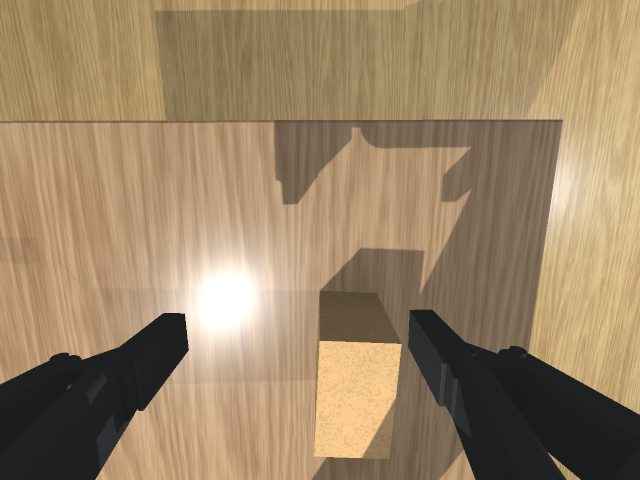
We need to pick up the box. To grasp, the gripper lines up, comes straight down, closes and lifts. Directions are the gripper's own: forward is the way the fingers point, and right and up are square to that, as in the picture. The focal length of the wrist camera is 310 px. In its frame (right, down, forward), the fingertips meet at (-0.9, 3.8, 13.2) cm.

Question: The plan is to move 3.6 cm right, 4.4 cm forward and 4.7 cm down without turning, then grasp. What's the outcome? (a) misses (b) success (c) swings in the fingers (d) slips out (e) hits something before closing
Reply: b

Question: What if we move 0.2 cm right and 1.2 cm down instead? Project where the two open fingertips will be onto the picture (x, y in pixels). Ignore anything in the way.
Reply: (194, 357) and (412, 354)

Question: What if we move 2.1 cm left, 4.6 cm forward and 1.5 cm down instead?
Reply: (186, 316) and (348, 314)

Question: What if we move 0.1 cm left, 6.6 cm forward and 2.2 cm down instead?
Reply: (230, 313) and (376, 311)

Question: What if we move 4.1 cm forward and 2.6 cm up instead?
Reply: (214, 249) and (388, 246)
